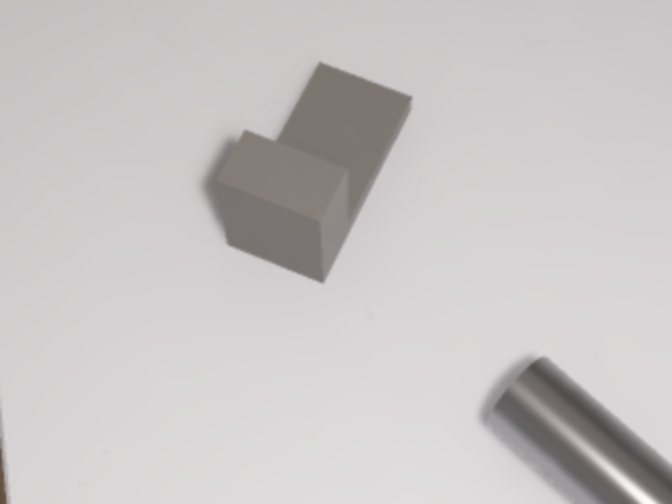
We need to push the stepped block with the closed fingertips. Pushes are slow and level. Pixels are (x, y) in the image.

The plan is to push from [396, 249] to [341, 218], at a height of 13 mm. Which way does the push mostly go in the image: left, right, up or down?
left

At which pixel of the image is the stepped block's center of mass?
[301, 187]

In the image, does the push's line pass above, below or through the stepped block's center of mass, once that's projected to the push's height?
Through it

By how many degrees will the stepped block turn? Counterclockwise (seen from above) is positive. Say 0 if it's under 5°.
0
